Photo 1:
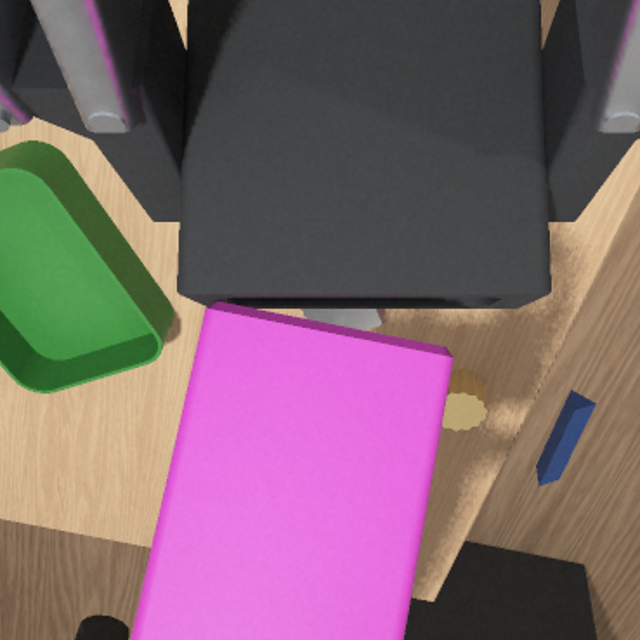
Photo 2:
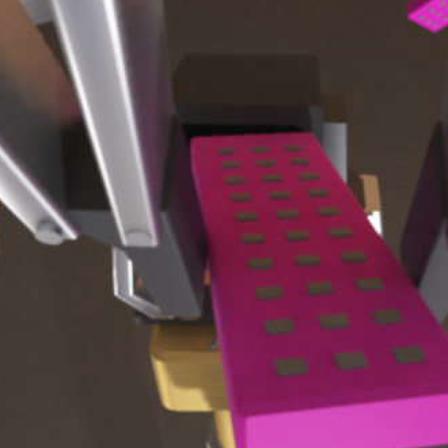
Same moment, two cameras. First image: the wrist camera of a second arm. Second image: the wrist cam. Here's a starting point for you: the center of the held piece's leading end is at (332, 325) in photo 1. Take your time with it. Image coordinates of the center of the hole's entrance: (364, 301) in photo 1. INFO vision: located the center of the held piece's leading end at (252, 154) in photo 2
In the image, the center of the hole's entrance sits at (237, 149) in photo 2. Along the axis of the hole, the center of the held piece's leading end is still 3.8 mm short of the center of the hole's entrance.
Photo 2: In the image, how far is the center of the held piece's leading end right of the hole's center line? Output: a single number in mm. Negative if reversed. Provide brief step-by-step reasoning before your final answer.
Leading end at (252, 154), hole at (237, 149)
Gap along the axis ≈ 3.8 mm
Pushed straight in, it lands at (253, 150)
Its miss has a component of 15.7 px right
Scale that way ≈ 3.02 px/mm
Offset = 15.7 / 3.02 = 5.2 mm
Answer: 5.2
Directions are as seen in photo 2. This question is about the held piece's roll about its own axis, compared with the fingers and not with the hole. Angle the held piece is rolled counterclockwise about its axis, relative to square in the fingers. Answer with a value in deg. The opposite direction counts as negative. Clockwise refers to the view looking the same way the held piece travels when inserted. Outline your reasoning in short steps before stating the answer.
Across its leading end, its midline runs from (195, 156) to (308, 151)
Square in the fingers, that would run from (195, 156) to (308, 151)
So it's rolled about 0°
Answer: 0
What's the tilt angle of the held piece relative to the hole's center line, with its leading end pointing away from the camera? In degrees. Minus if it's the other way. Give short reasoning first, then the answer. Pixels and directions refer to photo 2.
Leading end at (252, 154)
50 mm back along its center line: (277, 216)
If it were straight, that would be at (241, 220)
The difference has a component of 10.2 px closer to the camera
At about 3.42 px/mm, that's 10.2 / 3.42 = 3.0 mm
Its rear end leans asin(3.0 / 50) = 3° that way, so its leading end points farther from the camera
Answer: 3
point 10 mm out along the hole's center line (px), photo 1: (364, 363)
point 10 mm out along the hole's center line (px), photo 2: (235, 160)
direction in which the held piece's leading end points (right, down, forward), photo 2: [-0.19, -0.51, 0.84]
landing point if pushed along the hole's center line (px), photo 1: (332, 301)
